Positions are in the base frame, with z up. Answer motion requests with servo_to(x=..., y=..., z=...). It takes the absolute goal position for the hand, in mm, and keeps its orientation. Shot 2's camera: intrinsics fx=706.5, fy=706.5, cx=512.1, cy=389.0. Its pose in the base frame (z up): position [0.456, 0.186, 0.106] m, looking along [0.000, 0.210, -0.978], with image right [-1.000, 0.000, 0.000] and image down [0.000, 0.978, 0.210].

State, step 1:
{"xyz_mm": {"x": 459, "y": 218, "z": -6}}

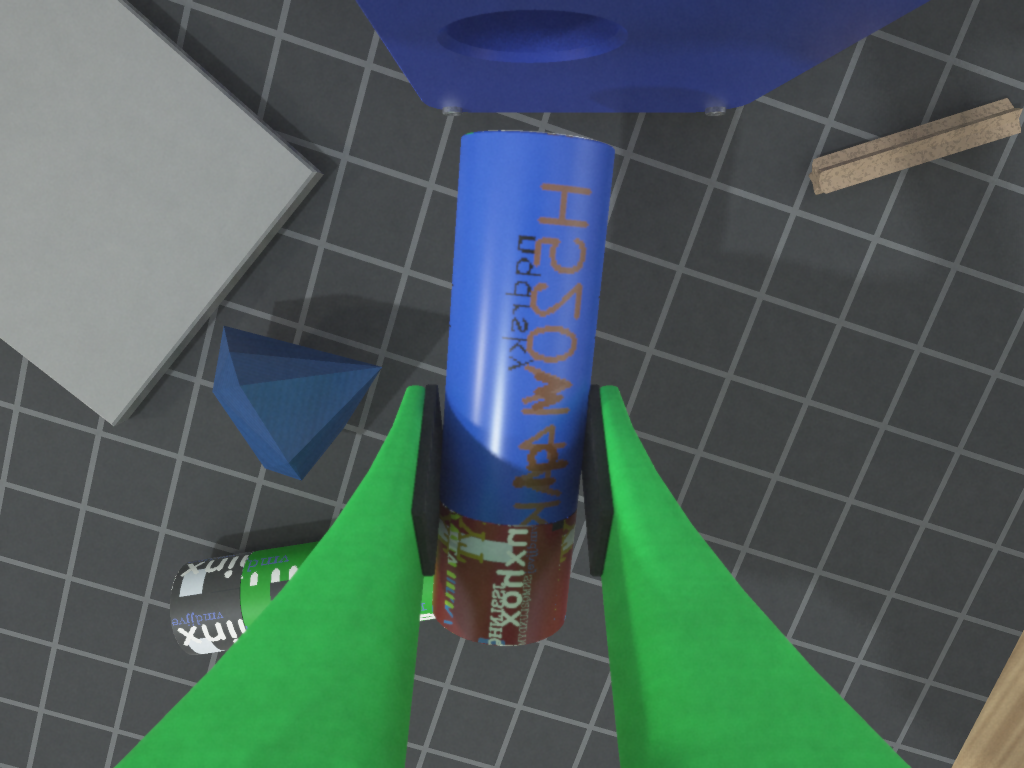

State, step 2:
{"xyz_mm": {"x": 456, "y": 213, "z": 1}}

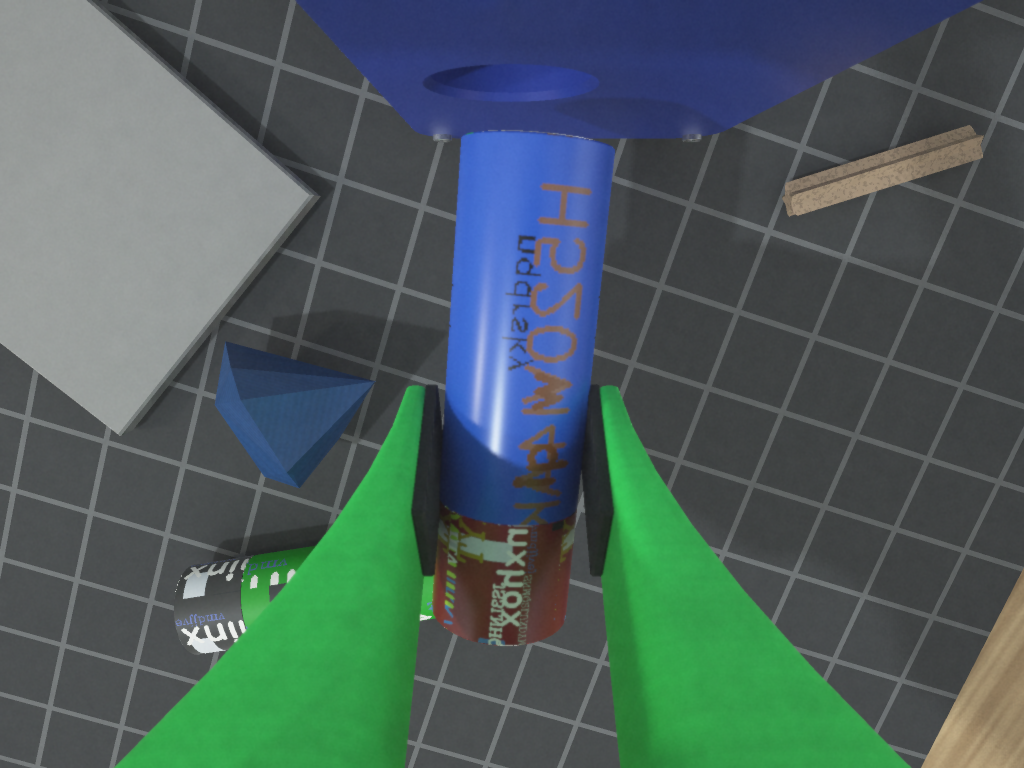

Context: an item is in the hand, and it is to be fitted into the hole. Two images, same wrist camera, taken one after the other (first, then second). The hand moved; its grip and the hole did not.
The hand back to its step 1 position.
servo_to(x=459, y=218, z=-6)
